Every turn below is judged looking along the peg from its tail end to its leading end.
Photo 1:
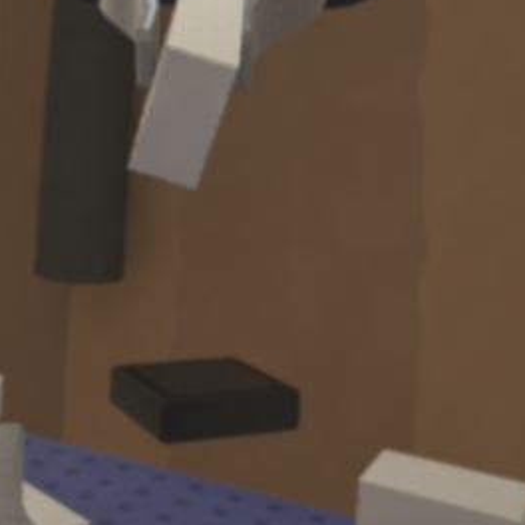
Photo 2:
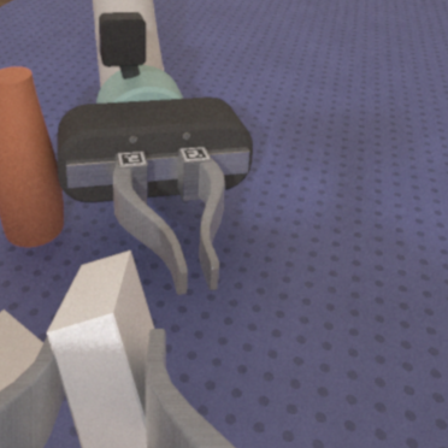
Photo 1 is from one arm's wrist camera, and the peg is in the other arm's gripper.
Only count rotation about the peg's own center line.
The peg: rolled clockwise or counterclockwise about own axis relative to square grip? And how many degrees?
counterclockwise, 17 degrees
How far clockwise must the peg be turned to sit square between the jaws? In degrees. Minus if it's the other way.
17
